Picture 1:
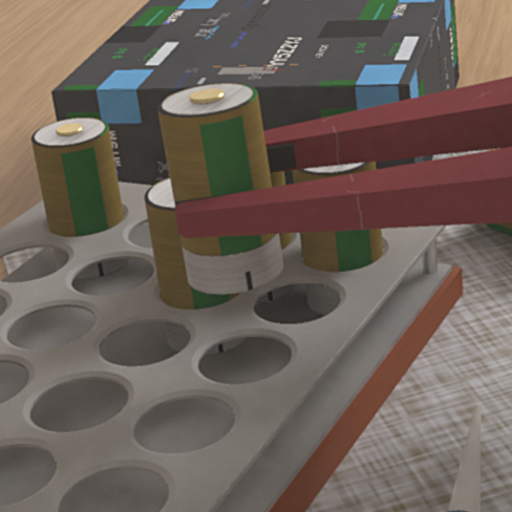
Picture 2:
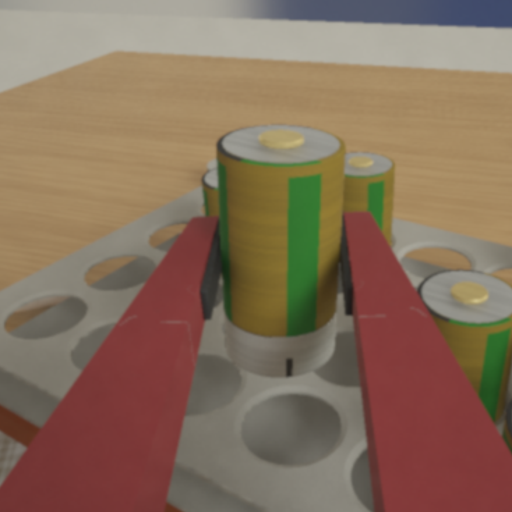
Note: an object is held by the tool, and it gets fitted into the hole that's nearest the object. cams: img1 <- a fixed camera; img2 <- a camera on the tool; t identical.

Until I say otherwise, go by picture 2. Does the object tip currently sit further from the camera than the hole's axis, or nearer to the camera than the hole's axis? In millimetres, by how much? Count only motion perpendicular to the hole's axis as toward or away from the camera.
nearer, 0.7 mm

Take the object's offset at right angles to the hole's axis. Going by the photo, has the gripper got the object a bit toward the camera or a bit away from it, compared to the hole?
A bit toward the camera, 0.7 mm.
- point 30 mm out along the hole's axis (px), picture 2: [286, 330]

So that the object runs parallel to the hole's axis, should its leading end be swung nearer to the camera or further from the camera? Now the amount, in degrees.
further, 1°

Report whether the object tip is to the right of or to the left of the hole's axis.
left

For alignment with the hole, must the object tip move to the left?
no
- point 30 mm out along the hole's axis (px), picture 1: [231, 260]
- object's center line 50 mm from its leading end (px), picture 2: [281, 142]
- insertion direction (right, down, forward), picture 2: [0.02, 0.87, 0.50]
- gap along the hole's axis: 26.8 mm
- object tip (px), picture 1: [236, 273]

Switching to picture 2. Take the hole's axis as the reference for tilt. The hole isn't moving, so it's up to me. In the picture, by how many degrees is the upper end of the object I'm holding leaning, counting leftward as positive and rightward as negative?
-3°
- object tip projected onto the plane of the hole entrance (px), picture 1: [247, 358]
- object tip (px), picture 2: [280, 344]
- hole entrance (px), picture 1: [244, 355]
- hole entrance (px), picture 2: [290, 423]
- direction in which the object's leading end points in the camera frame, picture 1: [0.11, 0.93, 0.35]
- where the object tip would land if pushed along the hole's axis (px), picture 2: [284, 425]
